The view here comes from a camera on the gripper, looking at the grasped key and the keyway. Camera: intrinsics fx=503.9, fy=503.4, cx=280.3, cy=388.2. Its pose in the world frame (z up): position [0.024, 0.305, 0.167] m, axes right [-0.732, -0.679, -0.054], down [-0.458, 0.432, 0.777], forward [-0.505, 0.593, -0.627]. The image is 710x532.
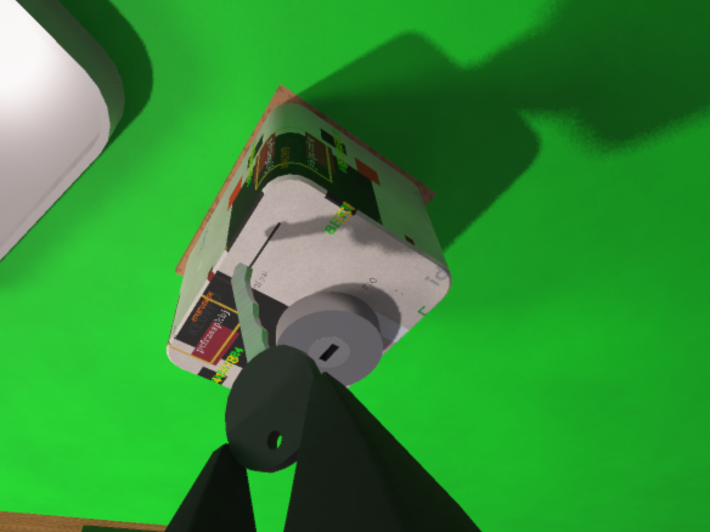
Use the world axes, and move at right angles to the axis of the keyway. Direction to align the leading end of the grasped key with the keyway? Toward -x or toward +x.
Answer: -x

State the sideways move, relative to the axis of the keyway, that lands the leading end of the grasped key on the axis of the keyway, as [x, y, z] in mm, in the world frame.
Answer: [-39.0, 5.7, 1.1]

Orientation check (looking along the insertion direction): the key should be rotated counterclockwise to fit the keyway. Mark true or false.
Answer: True

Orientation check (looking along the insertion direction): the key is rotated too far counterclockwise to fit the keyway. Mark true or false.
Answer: False

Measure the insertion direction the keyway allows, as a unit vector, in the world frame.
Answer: [-0.02, 0.08, -1.00]

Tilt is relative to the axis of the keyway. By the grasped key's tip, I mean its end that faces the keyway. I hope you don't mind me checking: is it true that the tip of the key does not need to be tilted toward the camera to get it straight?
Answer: Yes

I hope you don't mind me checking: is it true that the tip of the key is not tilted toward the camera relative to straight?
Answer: No

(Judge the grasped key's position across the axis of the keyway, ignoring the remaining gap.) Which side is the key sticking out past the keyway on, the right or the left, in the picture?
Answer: left

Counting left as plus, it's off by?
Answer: 24 mm

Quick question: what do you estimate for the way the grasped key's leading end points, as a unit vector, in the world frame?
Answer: [0.27, 0.07, -0.96]

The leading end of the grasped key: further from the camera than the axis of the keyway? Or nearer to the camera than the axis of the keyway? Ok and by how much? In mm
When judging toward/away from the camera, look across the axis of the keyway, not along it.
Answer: nearer, 31 mm

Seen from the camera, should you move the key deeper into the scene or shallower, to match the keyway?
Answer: Deeper

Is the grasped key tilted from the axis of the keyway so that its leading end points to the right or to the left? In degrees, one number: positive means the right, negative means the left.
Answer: -12
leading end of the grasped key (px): [240, 266]
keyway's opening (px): [329, 352]
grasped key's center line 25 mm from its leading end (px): [257, 344]
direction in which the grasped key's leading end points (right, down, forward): [-0.20, -0.84, 0.51]
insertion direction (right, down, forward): [0.01, -0.73, 0.68]
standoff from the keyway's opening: 1 mm
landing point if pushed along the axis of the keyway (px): [240, 263]
